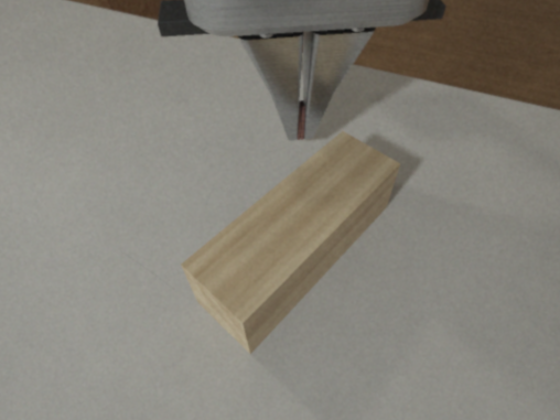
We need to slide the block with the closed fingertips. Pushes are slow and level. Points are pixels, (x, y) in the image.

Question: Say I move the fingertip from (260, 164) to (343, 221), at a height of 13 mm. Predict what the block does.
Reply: It slides, and turns clockwise by about 35° (seen from above).

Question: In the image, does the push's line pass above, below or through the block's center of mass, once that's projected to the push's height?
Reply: Above it

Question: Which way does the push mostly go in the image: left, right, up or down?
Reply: right
